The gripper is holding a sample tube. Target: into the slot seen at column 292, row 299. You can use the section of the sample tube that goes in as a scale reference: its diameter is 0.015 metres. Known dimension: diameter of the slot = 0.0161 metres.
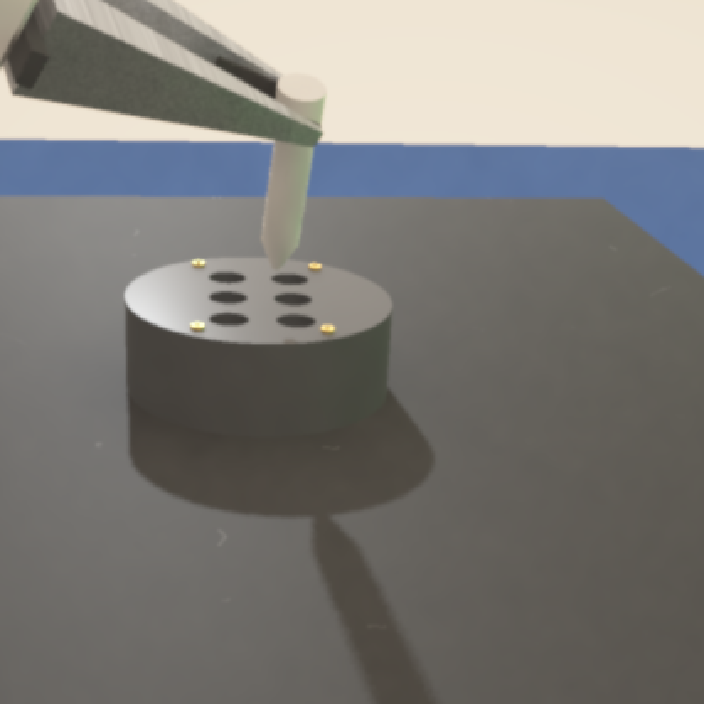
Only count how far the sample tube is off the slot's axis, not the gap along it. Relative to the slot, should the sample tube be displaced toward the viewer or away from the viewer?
Away from the viewer
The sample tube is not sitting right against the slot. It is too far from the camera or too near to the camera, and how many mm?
Too near to the camera, by 15.7 mm.
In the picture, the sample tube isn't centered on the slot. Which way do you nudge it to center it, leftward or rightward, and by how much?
Rightward, 7.2 mm
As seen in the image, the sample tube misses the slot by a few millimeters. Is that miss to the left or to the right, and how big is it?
To the left, 7.2 mm
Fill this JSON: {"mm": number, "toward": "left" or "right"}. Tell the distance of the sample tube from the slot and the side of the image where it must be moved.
{"mm": 7.2, "toward": "right"}
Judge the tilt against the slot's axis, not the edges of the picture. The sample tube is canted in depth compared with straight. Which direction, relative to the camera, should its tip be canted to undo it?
Toward the camera
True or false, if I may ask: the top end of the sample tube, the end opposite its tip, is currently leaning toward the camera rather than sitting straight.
True
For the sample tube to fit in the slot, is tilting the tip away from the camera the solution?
No
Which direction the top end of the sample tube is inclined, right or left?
It is inclined to the right.
